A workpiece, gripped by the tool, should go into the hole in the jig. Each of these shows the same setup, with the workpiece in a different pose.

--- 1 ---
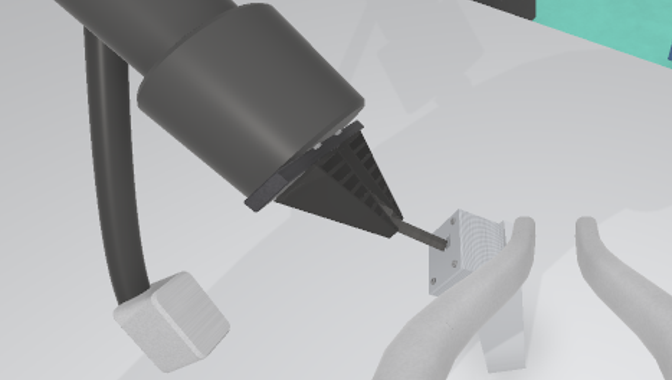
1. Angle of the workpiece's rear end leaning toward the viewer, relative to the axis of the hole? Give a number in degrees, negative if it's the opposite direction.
-20.4

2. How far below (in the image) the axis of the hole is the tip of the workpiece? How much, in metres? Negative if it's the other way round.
0.003

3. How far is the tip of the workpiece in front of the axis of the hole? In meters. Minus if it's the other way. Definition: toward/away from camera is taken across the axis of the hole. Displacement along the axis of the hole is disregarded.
0.002
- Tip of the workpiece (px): (445, 246)
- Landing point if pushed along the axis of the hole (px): (448, 246)
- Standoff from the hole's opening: 0.001 m

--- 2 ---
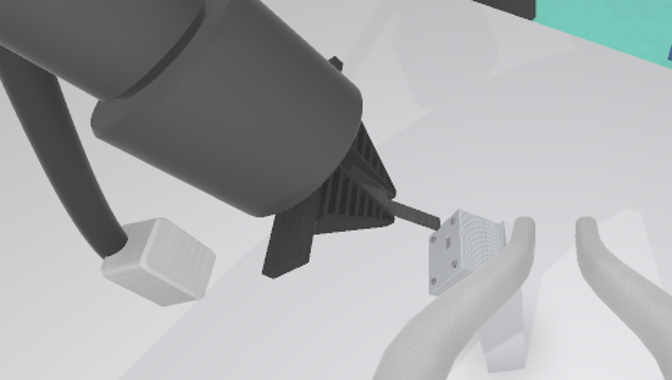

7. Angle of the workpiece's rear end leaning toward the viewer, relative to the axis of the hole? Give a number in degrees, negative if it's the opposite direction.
-2.6

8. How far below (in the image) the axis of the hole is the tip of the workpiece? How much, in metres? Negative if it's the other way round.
-0.008

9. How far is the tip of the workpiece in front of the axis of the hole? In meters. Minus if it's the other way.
-0.007
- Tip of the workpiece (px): (438, 224)
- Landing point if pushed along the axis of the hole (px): (447, 227)
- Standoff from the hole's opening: 0.005 m

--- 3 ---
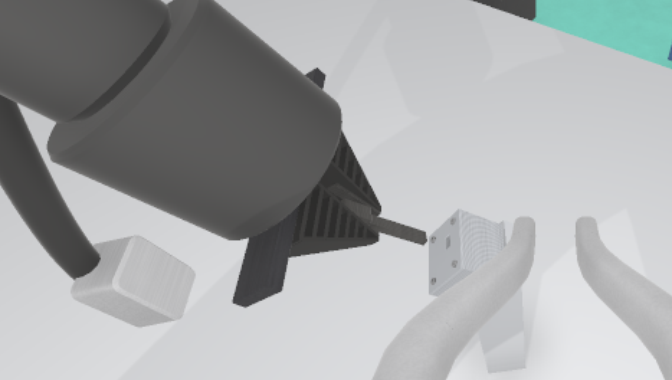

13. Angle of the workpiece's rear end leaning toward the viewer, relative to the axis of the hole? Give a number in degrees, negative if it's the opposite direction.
3.0

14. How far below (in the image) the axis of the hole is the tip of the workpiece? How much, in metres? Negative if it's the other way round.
0.002

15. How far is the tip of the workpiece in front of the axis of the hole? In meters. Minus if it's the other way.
-0.004
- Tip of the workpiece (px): (424, 238)
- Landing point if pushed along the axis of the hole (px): (443, 244)
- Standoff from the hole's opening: 0.012 m

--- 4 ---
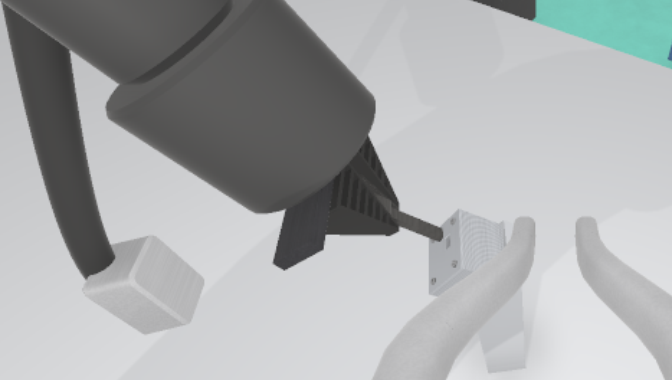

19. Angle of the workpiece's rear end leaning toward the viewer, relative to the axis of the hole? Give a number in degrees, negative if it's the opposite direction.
0.0

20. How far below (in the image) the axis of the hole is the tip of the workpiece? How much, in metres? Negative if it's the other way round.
-0.002

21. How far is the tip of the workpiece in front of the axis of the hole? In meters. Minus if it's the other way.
-0.004
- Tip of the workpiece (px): (441, 235)
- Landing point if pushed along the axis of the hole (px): (445, 236)
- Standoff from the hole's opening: 0.003 m
